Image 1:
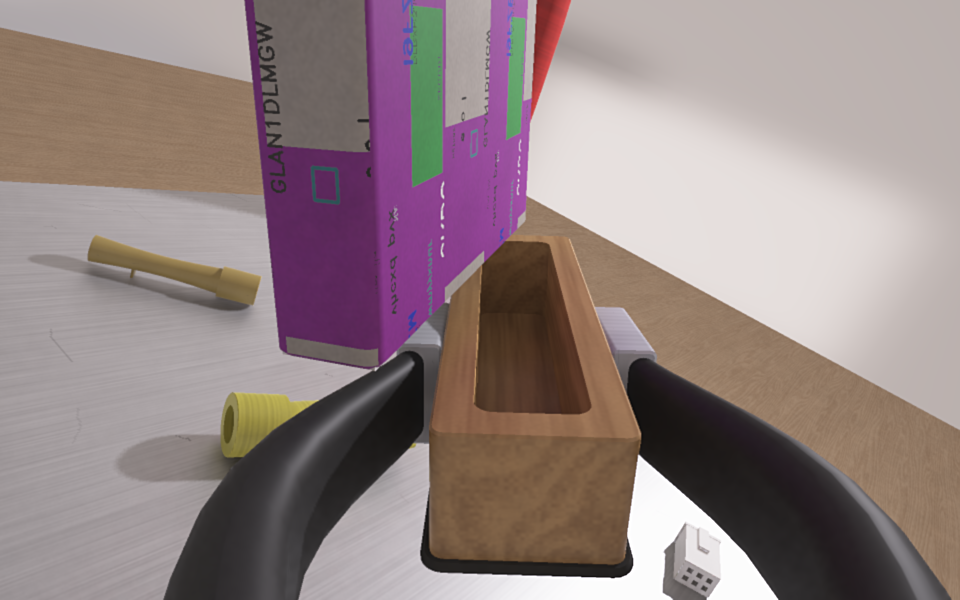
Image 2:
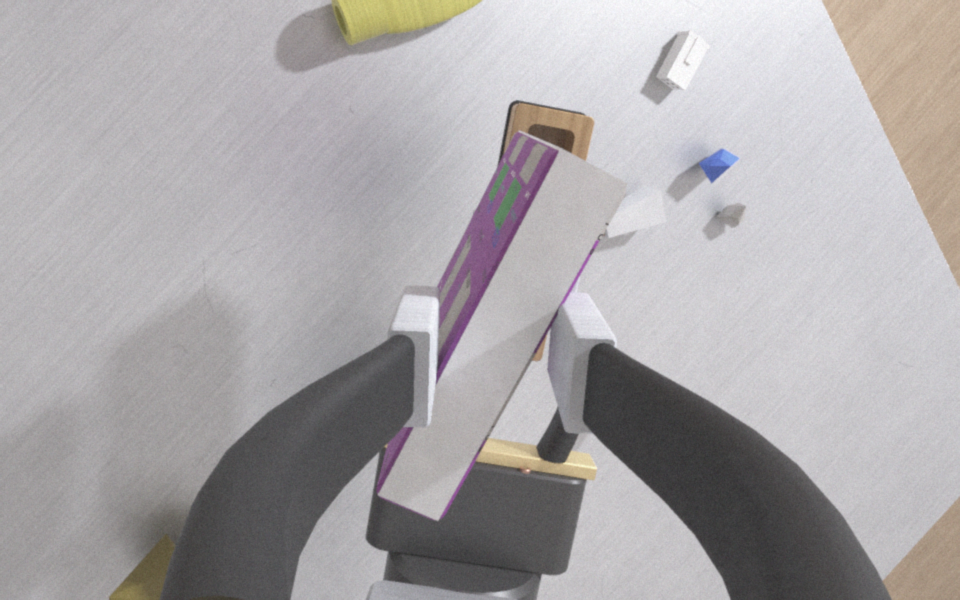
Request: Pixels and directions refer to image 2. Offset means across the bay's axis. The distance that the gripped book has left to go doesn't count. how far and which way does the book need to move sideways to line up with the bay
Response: 18.5 mm right
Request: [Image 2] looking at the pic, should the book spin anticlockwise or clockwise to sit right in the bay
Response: anticlockwise
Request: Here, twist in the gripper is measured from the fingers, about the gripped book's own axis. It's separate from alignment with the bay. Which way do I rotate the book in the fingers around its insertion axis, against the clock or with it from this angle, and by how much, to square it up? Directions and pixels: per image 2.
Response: Against the clock, 24°
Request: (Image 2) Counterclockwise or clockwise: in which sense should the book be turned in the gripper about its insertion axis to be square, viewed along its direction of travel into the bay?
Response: Counterclockwise
